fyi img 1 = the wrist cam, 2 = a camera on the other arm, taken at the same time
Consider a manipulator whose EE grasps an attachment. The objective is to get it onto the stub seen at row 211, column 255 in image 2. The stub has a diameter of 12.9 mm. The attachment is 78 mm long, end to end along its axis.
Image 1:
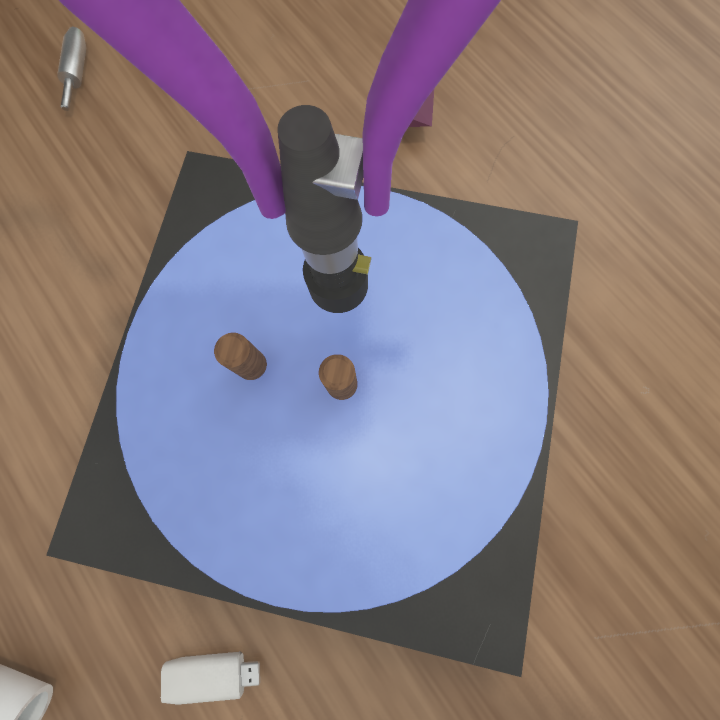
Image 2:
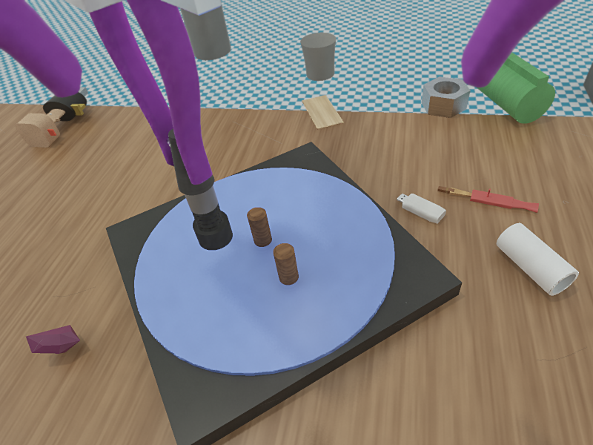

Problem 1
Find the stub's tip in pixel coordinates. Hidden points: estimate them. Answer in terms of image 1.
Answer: (336, 371)
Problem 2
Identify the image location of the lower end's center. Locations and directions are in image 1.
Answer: (338, 285)
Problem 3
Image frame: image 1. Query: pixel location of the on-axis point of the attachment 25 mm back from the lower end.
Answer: (331, 253)
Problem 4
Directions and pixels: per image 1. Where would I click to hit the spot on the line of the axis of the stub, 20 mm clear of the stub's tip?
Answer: (331, 358)
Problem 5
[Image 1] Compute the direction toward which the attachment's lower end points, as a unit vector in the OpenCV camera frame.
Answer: [0.04, 0.21, 0.98]
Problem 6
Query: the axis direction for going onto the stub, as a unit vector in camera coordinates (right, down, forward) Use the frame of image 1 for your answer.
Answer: [0.03, 0.22, 0.98]
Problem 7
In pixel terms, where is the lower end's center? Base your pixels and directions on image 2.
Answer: (215, 237)
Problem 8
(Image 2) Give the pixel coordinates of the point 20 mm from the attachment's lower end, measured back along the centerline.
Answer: (207, 215)
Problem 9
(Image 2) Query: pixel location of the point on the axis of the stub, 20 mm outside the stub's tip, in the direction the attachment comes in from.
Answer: (250, 188)
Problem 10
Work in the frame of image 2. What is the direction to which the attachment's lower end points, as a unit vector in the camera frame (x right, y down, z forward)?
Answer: [0.09, 0.68, 0.73]
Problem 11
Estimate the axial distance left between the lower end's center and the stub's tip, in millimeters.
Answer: 0
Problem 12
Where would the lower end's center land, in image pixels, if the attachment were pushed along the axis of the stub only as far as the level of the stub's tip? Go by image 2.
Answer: (215, 237)
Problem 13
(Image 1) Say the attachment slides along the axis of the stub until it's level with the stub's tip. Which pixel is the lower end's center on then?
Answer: (338, 285)
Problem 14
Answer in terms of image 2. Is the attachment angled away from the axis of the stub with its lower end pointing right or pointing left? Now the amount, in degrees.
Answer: 1° left
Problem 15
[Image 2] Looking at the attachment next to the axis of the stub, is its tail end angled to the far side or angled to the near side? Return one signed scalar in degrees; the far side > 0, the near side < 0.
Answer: 0
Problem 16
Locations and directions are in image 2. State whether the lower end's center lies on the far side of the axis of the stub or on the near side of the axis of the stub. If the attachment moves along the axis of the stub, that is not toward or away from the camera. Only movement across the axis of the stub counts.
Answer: Near side
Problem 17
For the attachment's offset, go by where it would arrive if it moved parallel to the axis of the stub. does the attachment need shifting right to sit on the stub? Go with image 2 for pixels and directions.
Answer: yes
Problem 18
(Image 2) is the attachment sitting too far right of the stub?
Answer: no
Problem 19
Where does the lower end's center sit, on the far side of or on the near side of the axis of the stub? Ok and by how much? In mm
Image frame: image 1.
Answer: 30 mm to the far side
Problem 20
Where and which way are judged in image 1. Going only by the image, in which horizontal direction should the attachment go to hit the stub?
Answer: Leftward
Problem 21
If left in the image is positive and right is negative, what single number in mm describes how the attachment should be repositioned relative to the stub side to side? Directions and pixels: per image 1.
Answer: +8 mm
